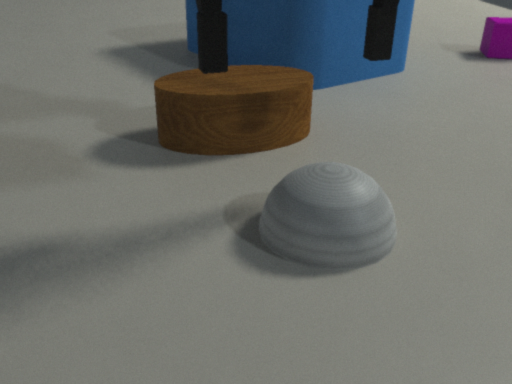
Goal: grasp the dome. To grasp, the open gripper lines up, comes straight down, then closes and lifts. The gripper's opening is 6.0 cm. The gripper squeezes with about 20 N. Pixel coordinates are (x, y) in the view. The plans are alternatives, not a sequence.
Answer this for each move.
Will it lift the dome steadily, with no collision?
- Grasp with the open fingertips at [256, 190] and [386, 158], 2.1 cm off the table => No
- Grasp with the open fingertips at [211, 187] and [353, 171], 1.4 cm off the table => No
